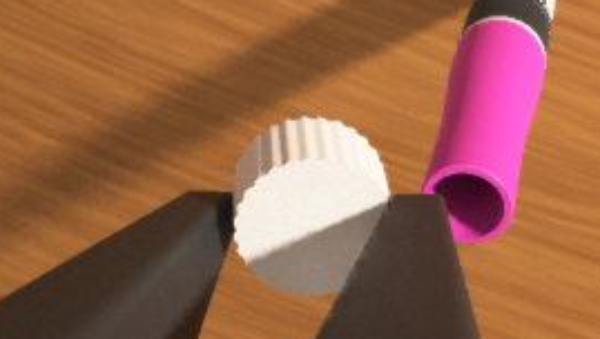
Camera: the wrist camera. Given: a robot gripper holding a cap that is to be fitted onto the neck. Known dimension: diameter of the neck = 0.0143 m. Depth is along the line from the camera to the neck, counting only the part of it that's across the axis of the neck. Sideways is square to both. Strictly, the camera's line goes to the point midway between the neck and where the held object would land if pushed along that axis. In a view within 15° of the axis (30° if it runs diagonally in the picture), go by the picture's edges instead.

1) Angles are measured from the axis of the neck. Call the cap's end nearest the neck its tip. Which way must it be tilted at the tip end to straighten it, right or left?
right

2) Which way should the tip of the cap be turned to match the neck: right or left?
Right

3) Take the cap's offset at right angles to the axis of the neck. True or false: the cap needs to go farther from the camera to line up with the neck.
True

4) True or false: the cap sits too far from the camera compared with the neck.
False
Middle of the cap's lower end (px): [309, 186]
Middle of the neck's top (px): [465, 206]
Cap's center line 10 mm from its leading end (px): [314, 225]
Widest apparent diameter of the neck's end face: 95 px
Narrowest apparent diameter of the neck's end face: 78 px
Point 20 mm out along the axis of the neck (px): [447, 288]
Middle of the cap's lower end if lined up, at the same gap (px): [457, 244]
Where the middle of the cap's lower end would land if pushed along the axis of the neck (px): [326, 150]
